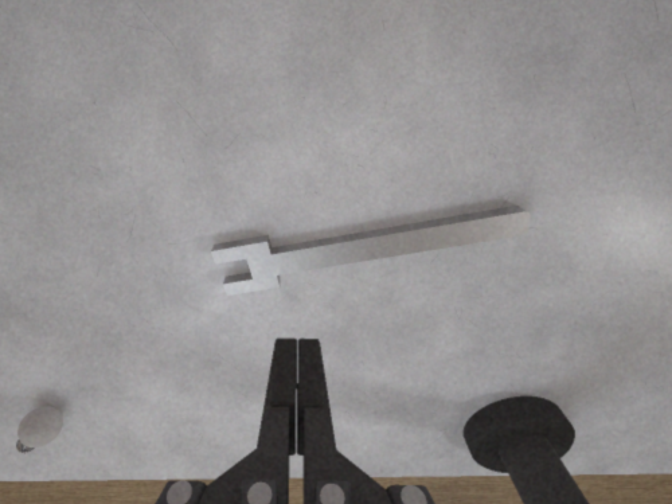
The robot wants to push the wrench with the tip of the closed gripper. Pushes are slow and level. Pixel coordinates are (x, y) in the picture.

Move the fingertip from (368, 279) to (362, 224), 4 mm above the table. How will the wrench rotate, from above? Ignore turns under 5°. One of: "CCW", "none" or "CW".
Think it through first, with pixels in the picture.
In the picture, it goes mostly up.
The center of mass is at (351, 248).
The push's line passes right of the center of mass.
Pushing up, right of the center of mass, turns it counterclockwise.
Answer: CCW
